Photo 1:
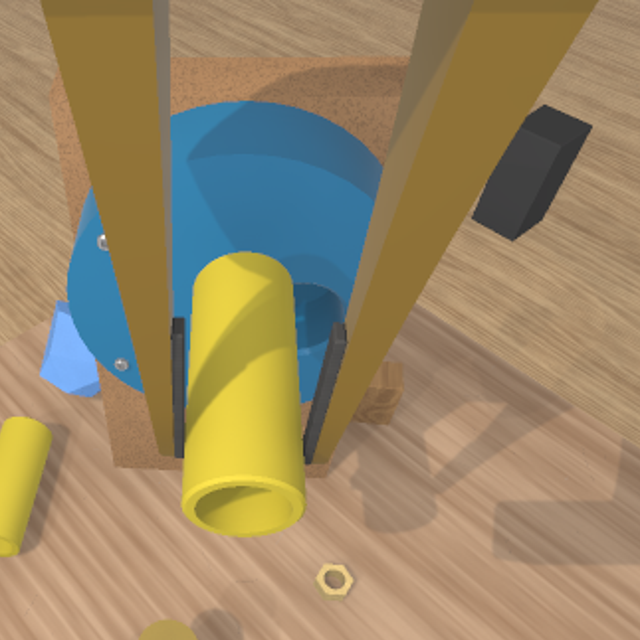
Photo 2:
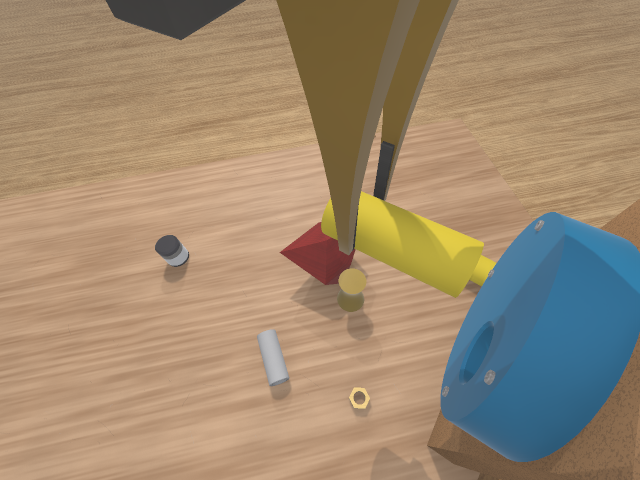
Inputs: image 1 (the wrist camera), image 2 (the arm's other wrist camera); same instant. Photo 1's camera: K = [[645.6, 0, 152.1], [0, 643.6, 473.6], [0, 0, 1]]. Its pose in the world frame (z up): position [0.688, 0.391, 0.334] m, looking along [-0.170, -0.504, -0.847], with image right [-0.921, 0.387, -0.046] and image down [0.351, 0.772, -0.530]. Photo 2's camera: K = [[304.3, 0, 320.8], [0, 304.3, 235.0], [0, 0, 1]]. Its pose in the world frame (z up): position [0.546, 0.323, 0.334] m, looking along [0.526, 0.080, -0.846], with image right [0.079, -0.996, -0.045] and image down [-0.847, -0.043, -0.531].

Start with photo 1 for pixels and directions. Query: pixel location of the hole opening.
(296, 321)

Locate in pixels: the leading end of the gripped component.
(242, 292)

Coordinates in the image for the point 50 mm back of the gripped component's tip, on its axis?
(242, 431)

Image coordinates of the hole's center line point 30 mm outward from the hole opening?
(299, 387)

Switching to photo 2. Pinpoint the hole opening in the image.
(475, 351)

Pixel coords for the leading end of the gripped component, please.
(468, 270)

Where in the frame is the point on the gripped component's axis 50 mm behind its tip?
(372, 226)

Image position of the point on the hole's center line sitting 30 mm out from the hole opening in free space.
(420, 320)

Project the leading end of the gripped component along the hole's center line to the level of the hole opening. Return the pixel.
(519, 294)

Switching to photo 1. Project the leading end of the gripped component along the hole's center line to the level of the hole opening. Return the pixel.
(243, 241)

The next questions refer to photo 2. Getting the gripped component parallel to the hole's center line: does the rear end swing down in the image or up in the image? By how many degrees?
up, 1°

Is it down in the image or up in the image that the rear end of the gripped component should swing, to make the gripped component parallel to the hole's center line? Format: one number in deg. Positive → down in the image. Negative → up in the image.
-1

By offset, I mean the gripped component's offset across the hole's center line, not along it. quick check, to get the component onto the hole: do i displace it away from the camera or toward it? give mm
away from the camera, 20 mm

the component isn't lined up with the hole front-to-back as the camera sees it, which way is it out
forward, toward the camera

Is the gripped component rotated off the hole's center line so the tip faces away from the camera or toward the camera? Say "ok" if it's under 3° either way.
ok

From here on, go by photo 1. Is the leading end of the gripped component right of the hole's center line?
no
